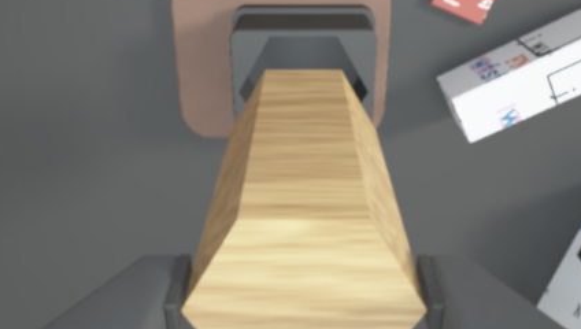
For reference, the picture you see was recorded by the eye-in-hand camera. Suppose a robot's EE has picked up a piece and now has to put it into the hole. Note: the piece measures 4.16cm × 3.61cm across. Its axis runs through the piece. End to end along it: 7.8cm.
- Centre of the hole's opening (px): x=303, y=92
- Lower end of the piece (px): x=303, y=130
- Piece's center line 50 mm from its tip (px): x=303, y=223
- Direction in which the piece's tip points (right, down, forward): [0.00, -0.44, 0.90]
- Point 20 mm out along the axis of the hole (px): x=303, y=113
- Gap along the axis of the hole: 36 mm
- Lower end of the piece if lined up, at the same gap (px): x=303, y=133
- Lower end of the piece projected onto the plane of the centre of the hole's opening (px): x=303, y=89
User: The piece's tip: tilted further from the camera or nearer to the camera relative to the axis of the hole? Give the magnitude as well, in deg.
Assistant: 0°
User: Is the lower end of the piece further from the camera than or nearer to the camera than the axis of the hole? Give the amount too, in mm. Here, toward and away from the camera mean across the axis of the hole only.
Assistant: Nearer, 1 mm
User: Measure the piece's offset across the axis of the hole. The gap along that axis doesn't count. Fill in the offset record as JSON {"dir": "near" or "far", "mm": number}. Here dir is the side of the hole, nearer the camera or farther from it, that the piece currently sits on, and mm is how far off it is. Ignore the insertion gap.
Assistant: {"dir": "near", "mm": 1}
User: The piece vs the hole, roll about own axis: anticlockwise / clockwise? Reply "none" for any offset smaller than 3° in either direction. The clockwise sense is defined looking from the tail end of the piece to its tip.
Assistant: none
